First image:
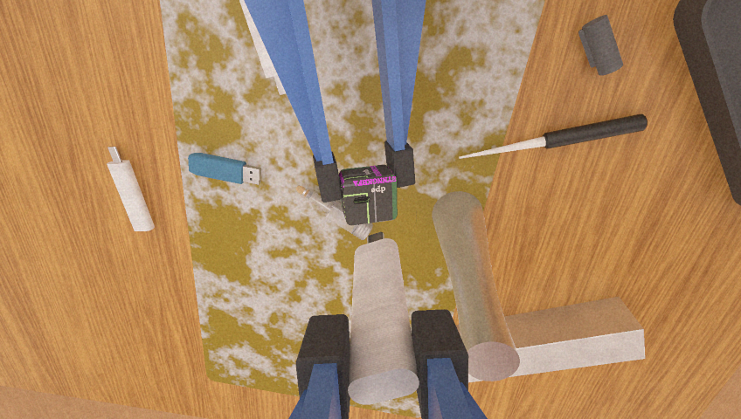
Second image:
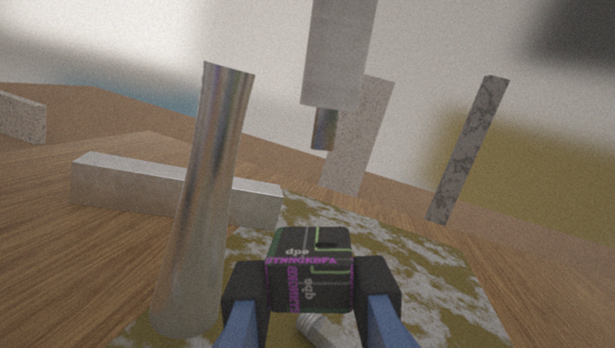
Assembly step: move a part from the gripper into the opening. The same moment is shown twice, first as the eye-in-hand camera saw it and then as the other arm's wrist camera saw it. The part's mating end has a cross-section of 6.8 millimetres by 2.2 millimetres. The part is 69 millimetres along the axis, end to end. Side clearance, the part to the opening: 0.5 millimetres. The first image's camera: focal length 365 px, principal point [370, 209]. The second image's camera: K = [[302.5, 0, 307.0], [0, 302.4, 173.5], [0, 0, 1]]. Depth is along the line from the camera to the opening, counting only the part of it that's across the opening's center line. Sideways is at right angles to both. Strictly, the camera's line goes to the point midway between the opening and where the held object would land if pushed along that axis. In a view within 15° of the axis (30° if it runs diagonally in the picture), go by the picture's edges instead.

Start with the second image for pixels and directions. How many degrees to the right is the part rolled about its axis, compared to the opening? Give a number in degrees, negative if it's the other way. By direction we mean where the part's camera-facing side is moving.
+16.0
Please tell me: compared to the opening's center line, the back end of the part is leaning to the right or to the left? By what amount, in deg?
10.5° right
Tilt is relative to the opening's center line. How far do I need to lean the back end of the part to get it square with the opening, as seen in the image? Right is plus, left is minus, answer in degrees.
-10.5°
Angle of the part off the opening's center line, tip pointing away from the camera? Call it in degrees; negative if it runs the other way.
+0.6
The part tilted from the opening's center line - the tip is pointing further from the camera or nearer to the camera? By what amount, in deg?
0.6° further
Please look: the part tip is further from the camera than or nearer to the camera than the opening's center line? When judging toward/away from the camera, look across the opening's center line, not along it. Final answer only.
Further
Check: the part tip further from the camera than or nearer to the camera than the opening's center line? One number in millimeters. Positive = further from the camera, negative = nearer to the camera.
+3
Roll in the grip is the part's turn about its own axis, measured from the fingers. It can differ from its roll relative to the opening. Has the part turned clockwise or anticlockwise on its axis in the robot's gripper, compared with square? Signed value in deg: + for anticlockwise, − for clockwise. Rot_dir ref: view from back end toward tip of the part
+16.0
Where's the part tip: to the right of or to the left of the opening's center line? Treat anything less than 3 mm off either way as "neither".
neither
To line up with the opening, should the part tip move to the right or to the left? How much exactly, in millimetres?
0 mm
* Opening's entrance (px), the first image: [362, 200]
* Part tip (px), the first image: [375, 235]
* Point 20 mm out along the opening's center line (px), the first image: [370, 219]
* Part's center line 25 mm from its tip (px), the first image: [377, 272]
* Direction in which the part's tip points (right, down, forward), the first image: [-0.01, -0.42, 0.91]
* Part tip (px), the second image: [321, 149]
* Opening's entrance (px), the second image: [324, 244]
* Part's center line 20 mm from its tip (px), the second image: [333, 76]
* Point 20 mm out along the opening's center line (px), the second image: [322, 181]
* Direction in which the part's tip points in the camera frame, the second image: [-0.14, 0.94, 0.30]
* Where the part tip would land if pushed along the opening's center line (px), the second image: [324, 239]
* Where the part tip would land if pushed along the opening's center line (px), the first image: [362, 206]
